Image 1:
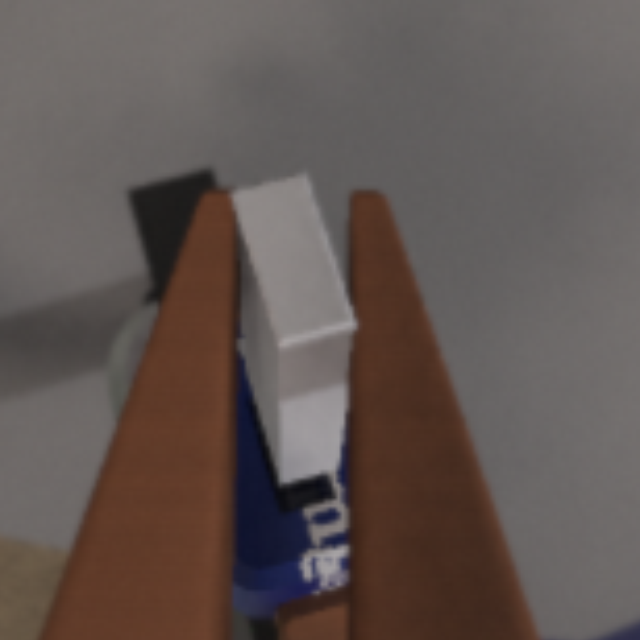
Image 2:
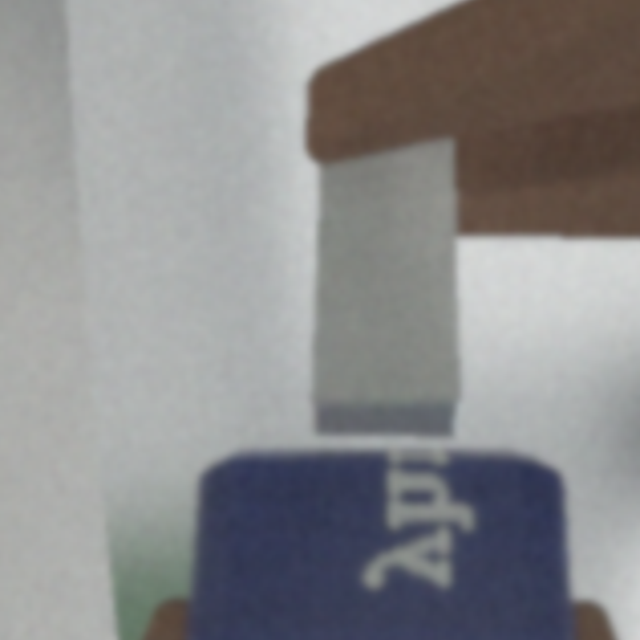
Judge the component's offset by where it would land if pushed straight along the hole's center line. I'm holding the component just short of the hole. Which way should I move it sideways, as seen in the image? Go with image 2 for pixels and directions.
Right.

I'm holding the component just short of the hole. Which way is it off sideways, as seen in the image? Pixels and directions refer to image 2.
Left.
